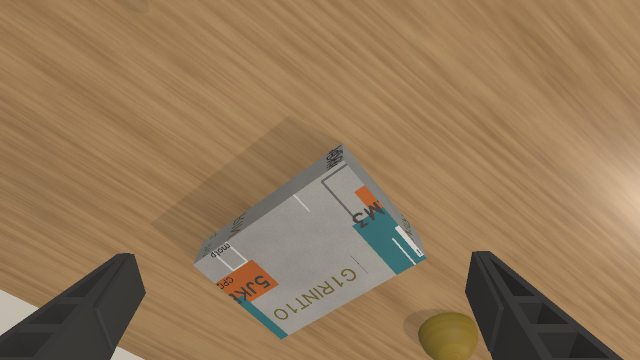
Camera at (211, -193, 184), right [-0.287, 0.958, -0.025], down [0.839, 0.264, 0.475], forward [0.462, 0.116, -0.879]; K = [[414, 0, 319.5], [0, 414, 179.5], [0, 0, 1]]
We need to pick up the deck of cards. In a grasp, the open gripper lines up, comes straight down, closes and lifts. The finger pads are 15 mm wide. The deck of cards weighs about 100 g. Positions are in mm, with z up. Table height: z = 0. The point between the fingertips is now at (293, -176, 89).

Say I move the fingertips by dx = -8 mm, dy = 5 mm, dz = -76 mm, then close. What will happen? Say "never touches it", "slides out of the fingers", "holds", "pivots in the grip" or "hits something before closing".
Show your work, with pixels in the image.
Open fingertips: (221, 150) and (438, 147)
Their height above the table: 13 mm
Way in: clear.
The fingers overlap it by 7 mm from their tips.
They meet a corner or a slope.
That's too steep for friction to hold.
Answer: slides out of the fingers

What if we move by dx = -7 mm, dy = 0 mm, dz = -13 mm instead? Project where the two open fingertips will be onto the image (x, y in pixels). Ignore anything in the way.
(158, 230) and (466, 227)

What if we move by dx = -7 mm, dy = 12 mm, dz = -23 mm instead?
(203, 222) and (490, 219)
